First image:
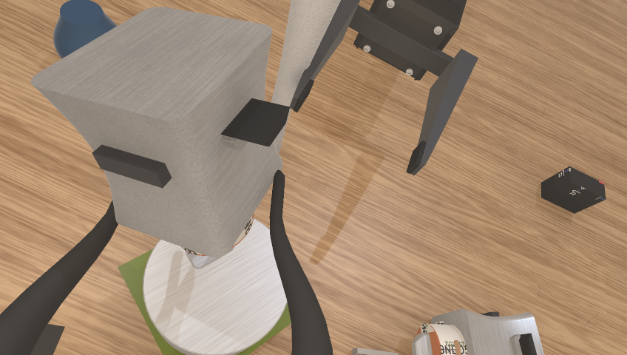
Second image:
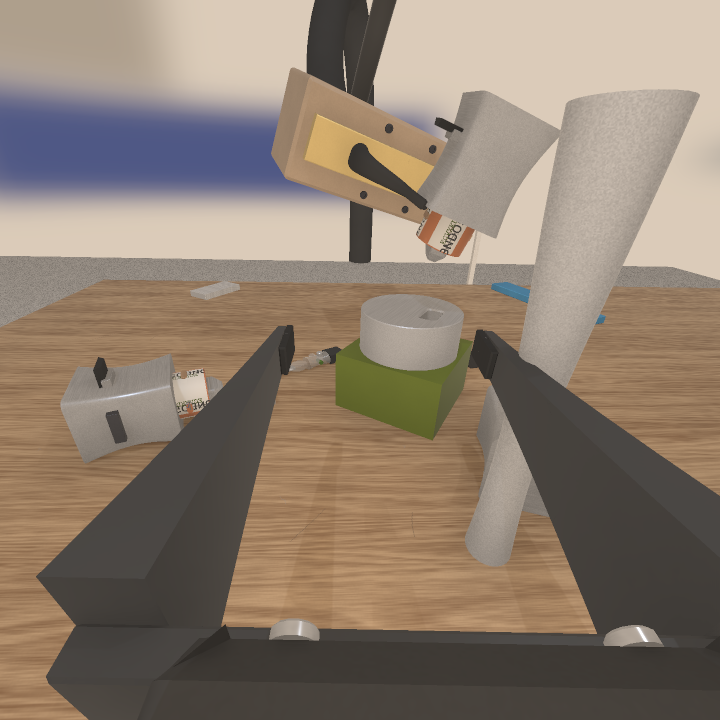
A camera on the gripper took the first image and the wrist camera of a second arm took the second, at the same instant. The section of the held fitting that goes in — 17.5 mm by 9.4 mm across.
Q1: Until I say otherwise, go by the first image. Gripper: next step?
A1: Swing the held fitting's back end 16 degrees to the right and 16 degrees nearer to the camera, pivoting on its bottom. Twist it 31 degrees clockwise, as seen from its back end. Shift the held fitting 2.7 mm to the left and 4.4 mm further from the camera. Then push it straight in.
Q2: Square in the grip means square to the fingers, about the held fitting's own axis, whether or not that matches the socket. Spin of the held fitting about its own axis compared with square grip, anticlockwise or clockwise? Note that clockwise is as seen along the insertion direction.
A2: Clockwise
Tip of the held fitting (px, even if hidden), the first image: (219, 234)
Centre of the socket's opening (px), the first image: (210, 248)
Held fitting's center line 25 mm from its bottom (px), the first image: (205, 188)
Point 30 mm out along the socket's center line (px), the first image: (213, 223)
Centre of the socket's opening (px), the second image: (431, 314)
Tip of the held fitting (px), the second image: (430, 258)
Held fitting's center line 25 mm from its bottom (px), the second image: (454, 213)
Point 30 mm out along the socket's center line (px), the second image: (438, 261)
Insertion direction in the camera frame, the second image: [-0.02, 0.88, 0.47]
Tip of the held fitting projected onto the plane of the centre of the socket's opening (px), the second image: (423, 312)
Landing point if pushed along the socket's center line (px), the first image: (215, 258)
